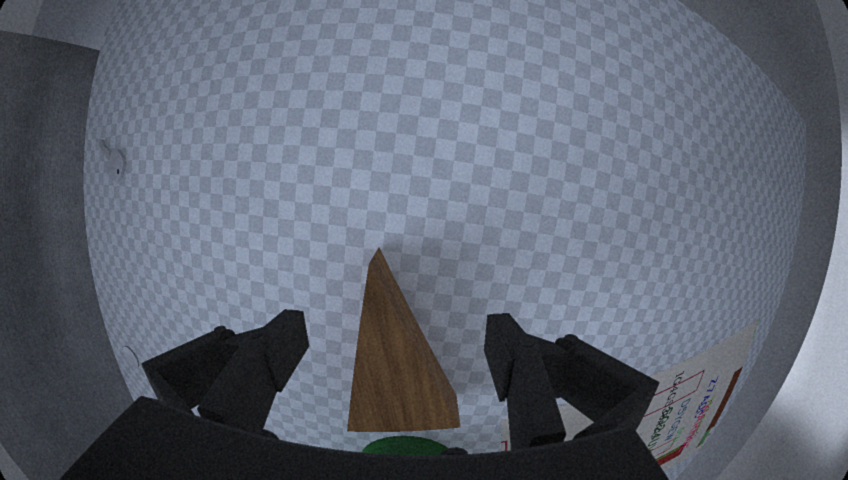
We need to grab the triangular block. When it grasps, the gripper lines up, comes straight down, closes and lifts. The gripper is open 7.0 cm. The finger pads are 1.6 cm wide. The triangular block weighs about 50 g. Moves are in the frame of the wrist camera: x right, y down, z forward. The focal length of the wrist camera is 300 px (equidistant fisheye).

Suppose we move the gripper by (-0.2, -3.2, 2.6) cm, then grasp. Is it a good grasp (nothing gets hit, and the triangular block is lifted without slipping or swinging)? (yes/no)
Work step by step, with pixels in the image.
Open fingertips: (321, 246) and (471, 246)
Their height above the table: 0.8 cm
Way in: clear.
The fingers overlap it by 1.9 cm from their tips.
Width at the pads: 0.3 cm
Once gripped, the pads press on it about 20° from head-on.
Weight: about 50 g
Center of mass: (395, 372), 6.2 cm horizontally from the middle of where it's gripped
The pads can hold that.
Answer: yes
